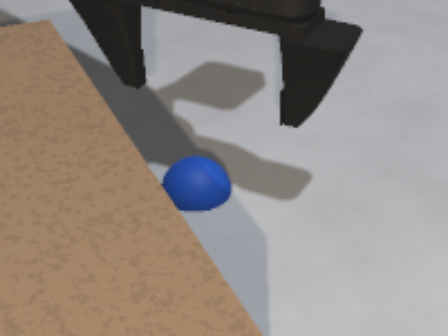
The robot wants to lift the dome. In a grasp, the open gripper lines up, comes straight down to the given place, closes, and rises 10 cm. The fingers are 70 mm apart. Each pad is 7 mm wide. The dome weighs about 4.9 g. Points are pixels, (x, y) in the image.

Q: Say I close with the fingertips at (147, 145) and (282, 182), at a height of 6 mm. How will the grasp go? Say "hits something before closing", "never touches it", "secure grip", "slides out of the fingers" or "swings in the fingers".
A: slides out of the fingers
